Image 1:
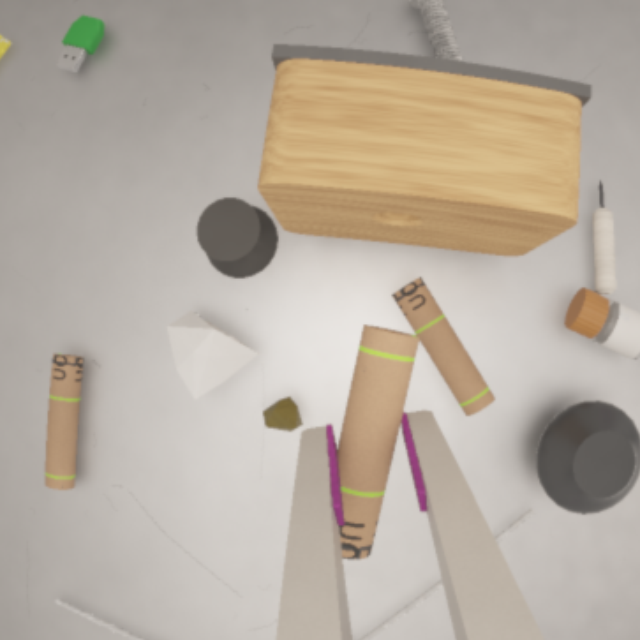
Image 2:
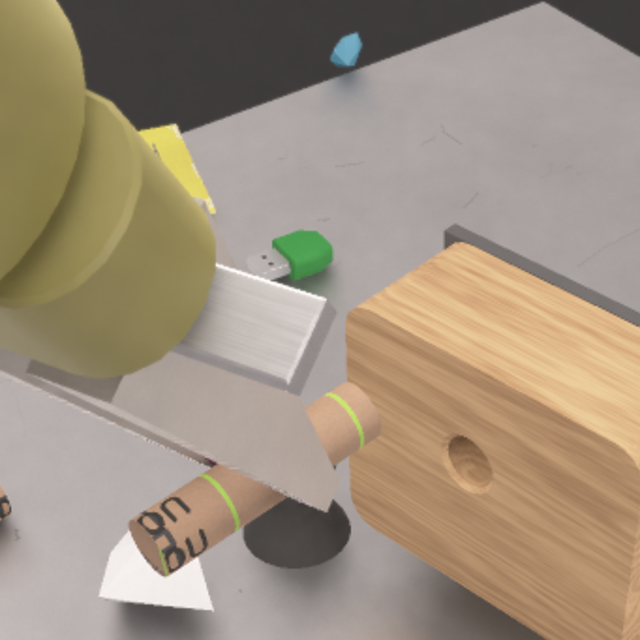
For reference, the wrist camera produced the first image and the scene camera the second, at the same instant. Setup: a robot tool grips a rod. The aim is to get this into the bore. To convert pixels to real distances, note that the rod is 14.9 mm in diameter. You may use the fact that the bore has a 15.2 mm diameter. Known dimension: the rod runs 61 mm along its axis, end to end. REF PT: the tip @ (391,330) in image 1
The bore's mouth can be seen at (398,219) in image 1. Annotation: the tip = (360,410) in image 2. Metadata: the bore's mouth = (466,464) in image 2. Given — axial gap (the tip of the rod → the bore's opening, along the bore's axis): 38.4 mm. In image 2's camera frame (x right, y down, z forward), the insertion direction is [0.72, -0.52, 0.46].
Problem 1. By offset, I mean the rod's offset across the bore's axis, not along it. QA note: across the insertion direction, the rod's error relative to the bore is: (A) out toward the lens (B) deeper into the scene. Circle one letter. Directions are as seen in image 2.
A
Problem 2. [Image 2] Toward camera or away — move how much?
32.6 mm away from the camera.
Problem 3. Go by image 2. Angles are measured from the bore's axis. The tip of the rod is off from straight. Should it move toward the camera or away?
away
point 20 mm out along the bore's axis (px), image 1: (392,278)
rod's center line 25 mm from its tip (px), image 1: (371,424)
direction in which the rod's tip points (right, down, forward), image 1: [0.22, -0.97, -0.10]
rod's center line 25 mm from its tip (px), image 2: (275,465)
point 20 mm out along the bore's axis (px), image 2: (414,503)
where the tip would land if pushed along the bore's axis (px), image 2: (470,334)
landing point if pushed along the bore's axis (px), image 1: (406,185)
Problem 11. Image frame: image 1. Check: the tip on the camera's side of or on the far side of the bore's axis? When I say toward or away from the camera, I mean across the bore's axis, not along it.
camera's side
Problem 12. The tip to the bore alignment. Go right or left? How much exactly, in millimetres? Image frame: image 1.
1.3 mm left
